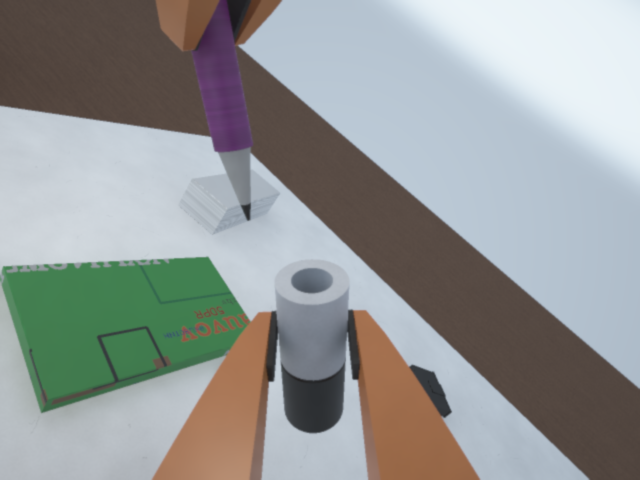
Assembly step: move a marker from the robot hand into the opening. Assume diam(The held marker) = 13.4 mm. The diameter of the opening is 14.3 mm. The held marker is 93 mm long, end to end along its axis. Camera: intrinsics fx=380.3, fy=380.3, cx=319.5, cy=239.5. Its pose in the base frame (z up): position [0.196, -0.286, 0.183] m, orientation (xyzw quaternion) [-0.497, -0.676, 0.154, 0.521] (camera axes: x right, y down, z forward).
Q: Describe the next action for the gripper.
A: Swing the marker's tail end 6° right and 7° to the near side, pivoting on its leading end. Shift the marker 20.8 mm right and 25.6 mm to the near side. Then push it straight in.
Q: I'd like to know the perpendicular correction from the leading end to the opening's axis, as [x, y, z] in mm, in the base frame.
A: [23.7, 19.2, 12.8]
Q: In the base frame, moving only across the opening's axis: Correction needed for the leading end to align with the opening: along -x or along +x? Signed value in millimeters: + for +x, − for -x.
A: 23.7
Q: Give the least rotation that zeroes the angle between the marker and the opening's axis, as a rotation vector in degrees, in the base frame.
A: [-6, 5, 3]
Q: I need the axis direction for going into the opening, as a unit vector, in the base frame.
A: [0.00, 0.55, -0.83]
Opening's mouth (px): (312, 280)
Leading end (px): (248, 220)
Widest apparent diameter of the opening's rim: 42 px
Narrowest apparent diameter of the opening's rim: 25 px
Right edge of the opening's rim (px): (332, 278)
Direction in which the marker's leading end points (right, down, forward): [0.11, 0.90, 0.42]
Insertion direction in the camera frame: [0.00, 0.86, 0.51]
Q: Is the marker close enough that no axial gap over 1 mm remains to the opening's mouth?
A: No
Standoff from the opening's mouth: 10.8 mm
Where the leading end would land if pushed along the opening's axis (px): (251, 244)
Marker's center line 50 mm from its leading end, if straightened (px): (233, 75)
